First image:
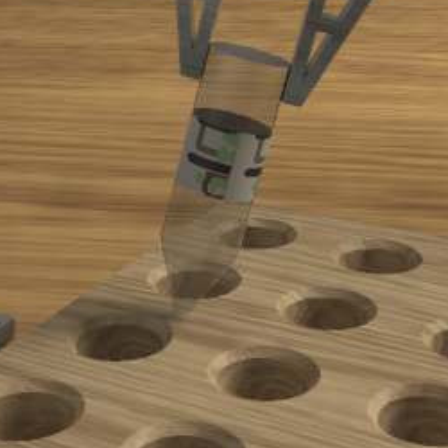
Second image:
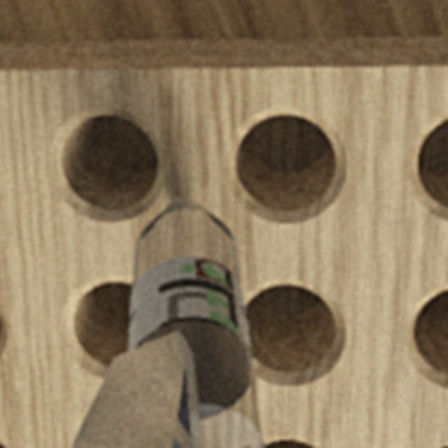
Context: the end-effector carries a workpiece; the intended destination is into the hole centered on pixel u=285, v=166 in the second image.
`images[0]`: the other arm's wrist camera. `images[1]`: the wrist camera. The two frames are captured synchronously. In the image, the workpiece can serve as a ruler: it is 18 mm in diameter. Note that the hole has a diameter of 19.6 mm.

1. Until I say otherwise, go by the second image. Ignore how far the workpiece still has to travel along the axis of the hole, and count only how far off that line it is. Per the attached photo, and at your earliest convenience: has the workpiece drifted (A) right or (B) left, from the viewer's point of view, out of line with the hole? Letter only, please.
B

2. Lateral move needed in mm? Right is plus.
17.1 mm

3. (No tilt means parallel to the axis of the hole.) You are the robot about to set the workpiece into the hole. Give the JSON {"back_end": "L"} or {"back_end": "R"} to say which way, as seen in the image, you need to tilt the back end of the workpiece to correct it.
{"back_end": "L"}

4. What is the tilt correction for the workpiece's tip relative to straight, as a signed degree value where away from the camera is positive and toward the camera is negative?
+9.0°

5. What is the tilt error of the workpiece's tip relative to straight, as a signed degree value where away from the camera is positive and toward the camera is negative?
-9.0°

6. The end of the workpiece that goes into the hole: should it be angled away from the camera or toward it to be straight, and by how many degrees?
Away from the camera, 9.0°

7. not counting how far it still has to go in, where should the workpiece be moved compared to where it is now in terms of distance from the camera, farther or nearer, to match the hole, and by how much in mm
nearer, 12.2 mm

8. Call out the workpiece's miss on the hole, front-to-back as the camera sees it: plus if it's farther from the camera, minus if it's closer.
+12.2 mm

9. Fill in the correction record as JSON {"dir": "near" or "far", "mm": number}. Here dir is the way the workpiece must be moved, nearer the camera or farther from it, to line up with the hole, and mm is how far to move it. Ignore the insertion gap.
{"dir": "near", "mm": 12.2}
